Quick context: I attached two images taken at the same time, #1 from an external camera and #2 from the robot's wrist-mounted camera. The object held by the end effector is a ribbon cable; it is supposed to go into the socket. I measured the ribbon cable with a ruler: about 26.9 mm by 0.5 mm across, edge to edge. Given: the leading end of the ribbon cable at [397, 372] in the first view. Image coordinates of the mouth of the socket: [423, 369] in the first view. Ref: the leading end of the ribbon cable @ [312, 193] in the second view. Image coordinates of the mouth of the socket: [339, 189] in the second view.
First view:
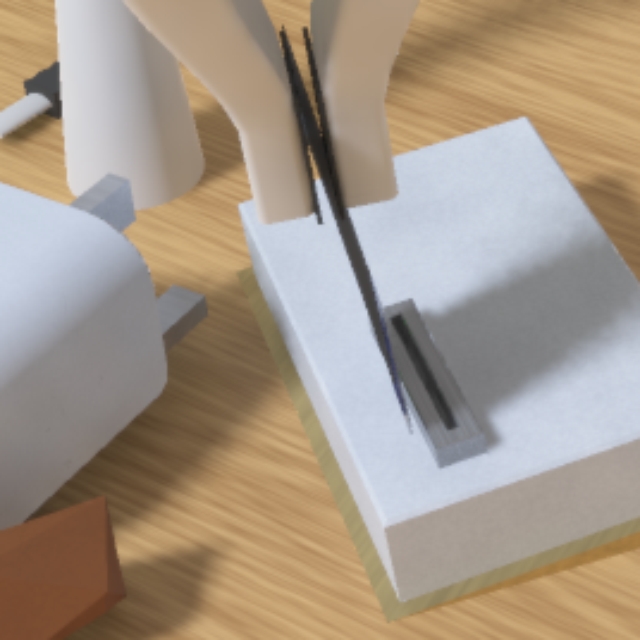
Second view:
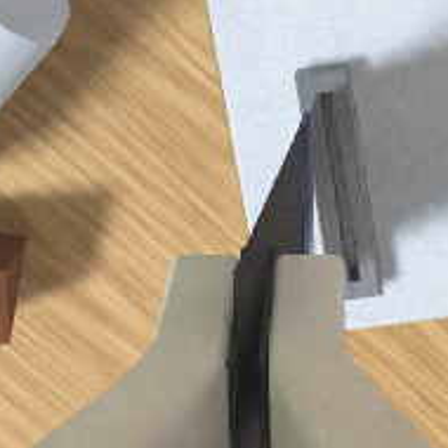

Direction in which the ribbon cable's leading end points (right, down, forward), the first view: [0.18, 0.76, 0.63]
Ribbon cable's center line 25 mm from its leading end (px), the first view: [352, 246]
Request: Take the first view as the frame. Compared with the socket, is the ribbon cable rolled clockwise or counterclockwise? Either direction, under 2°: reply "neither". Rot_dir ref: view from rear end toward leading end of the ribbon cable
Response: Clockwise
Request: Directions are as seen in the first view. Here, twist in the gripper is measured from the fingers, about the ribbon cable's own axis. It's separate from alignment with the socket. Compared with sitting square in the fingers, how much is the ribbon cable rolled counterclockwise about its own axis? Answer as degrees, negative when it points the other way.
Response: 0
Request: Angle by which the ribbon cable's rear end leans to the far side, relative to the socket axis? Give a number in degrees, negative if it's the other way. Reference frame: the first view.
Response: -1
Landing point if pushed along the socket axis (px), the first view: [398, 376]
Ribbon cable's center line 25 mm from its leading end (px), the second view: [283, 270]
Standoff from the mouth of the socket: 0.7 mm
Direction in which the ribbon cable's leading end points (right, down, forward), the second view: [0.12, -0.29, 0.95]
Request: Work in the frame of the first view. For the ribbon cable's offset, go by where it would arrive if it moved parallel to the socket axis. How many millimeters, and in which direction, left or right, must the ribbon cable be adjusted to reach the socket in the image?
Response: 3.8 mm, right
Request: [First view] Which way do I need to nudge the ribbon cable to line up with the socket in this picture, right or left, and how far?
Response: Right, 3.8 mm
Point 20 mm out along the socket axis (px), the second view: [337, 247]
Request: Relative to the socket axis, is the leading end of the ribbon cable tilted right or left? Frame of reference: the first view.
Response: Right
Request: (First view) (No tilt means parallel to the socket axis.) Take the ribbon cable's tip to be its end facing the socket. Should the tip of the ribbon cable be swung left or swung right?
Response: It should be swung left.
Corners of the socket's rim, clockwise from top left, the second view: [318, 94], [329, 93], [359, 280], [349, 282]
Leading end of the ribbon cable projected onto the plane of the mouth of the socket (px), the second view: [312, 192]
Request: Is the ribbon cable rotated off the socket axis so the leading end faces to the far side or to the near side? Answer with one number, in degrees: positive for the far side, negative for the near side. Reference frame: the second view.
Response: -1
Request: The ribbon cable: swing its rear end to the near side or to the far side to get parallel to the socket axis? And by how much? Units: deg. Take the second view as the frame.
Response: 1° to the near side
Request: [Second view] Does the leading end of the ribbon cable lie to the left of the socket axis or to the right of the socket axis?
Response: Left
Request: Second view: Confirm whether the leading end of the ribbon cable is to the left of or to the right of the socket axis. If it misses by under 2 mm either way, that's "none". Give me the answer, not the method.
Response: Left
